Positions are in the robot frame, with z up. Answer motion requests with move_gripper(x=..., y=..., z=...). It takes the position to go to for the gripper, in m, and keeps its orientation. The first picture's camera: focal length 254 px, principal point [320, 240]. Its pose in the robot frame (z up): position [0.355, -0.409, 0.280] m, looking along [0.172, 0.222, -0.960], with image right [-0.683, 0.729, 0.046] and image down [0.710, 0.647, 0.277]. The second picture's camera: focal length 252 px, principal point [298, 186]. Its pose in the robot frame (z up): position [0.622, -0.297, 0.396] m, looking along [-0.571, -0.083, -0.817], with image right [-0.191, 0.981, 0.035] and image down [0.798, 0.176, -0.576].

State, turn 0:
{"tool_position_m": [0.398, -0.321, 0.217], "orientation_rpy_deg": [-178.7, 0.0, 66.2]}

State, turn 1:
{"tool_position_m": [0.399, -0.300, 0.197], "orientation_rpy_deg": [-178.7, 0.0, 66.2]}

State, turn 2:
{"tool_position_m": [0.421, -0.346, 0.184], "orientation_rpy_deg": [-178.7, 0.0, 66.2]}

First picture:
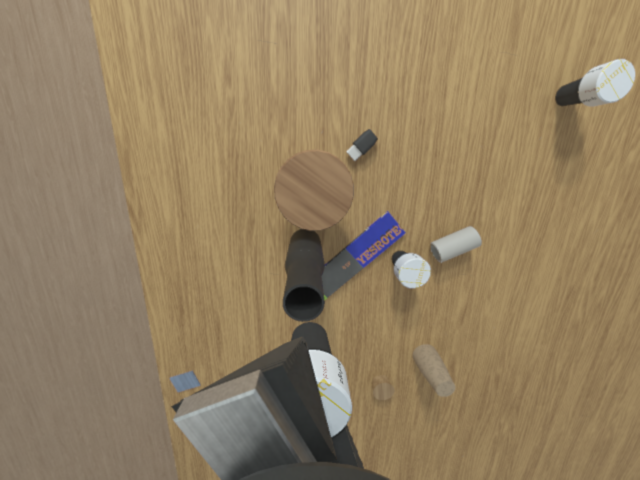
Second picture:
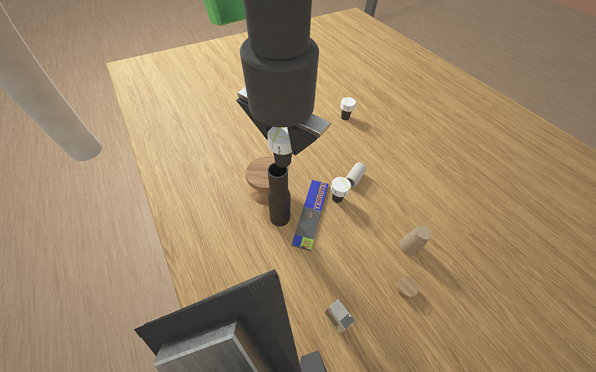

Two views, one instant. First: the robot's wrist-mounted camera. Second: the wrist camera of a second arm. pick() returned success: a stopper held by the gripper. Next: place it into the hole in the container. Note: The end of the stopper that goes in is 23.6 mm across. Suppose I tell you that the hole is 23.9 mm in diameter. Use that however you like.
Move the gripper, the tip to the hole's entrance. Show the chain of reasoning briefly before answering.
Now at [0.421, -0.346, 0.184]
Move by [-0.004, -0.008, -0.023]
x: 0.421 - 0.004 = 0.417
y: -0.346 - 0.008 = -0.354
z: 0.184 - 0.023 = 0.161
So: move_gripper(x=0.417, y=-0.354, z=0.161)
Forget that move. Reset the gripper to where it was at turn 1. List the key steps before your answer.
Now at [0.421, -0.346, 0.184]
Move by [-0.022, 0.046, 0.013]
x: 0.421 - 0.022 = 0.399
y: -0.346 + 0.046 = -0.300
z: 0.184 + 0.013 = 0.197
So: move_gripper(x=0.399, y=-0.300, z=0.197)
